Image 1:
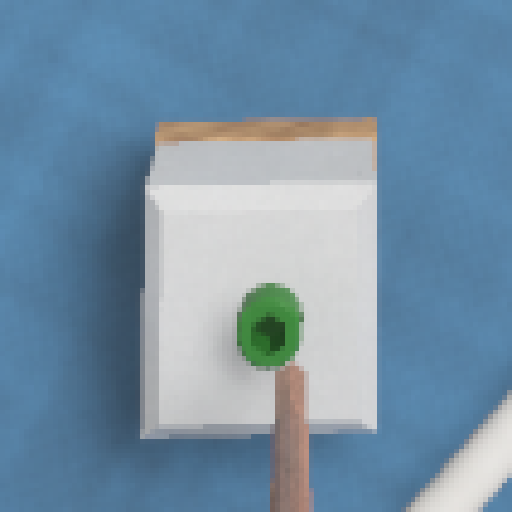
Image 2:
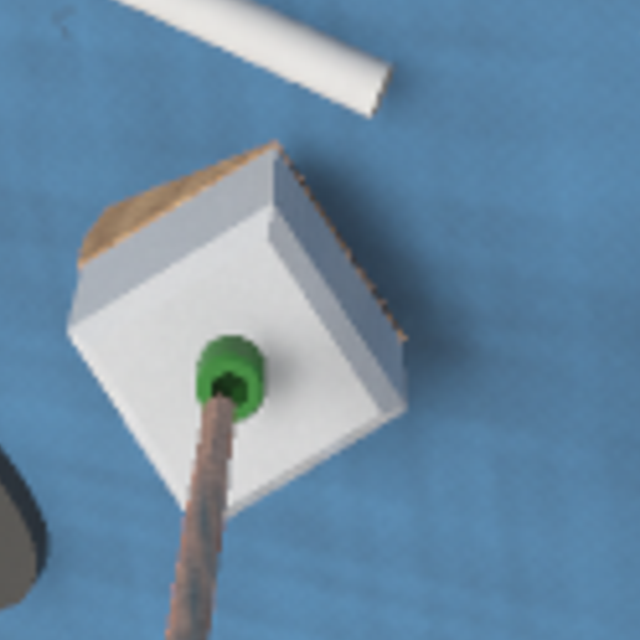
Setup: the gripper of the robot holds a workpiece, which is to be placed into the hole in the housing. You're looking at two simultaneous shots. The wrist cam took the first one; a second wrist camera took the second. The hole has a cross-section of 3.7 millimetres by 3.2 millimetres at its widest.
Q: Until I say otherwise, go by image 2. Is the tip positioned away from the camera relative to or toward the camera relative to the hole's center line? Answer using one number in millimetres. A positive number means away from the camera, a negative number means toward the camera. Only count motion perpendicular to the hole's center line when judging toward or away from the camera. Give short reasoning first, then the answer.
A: Image 2: tip at [219, 411], hole at [230, 390]
Image 1: tip at [290, 379], hole at [269, 335]
Let g be the gap along the axis, d the offset away from image 2's camera, and s the offset to the right in image 2
s ≈ -0.7 mm
In image 2 it looks 1.6 mm out along the axis: 0.48 g + 0.88 d = 1.6
In image 1 it looks 3.3 mm out along the axis: 0.37 g - 0.51 d + 0.77 s = 3.3
Solving: g = 7.4 mm, d = -2.2 mm
=> -2.2

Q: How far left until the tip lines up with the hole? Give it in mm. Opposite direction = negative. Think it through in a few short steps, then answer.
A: Tip at [219, 411], hole at [230, 390]
Gap along the axis ≈ 7.3 mm
Pushed straight in, it lands at [223, 366]
Its miss has a component of 8.5 px left
Scale that way ≈ 11.4 px/mm
Offset = 8.5 / 11.4 = 0.7 mm
=> -0.7

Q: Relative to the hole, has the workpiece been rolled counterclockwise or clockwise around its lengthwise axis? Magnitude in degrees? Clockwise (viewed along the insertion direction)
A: Can't tell exactly from this view: somewhere between 25° clockwise and 10° counterclockwise. A closer look or another angle would help.

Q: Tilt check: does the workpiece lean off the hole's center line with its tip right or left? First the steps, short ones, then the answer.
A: Tip at [219, 411]
20 mm back along its center line: [199, 557]
If it were straight, that would be at [207, 557]
The difference has a component of 8.8 px left
At about 13.6 px/mm, that's 8.8 / 13.6 = 0.6 mm
Its back end leans asin(0.6 / 20) = 2° that way, so its tip points right
=> right
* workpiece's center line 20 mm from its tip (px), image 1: [290, 489]
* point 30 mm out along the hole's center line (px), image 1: [256, 505]
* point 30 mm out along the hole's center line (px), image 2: [213, 610]
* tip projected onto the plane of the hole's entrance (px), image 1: [292, 343]
